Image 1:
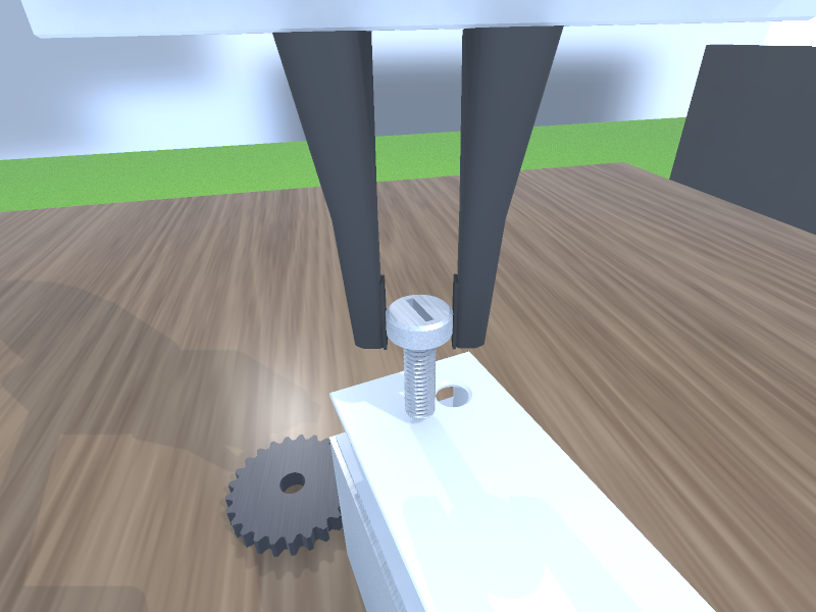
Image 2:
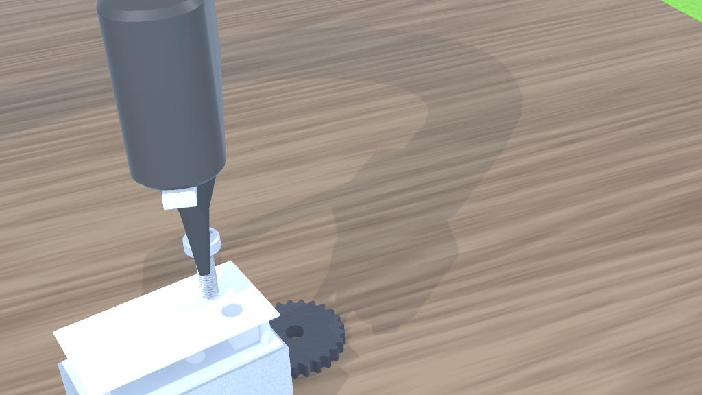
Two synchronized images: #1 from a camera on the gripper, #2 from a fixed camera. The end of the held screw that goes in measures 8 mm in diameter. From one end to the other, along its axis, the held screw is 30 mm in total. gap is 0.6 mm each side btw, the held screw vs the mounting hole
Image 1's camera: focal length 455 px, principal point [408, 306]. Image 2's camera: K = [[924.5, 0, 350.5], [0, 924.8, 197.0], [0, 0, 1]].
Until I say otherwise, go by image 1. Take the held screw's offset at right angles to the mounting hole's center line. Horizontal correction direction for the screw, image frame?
right
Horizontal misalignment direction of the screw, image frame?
left
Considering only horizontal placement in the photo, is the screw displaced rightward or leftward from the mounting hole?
It's displaced leftward.
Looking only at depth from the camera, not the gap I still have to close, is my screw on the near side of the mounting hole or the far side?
It's on the near side.
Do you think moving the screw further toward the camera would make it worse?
Yes
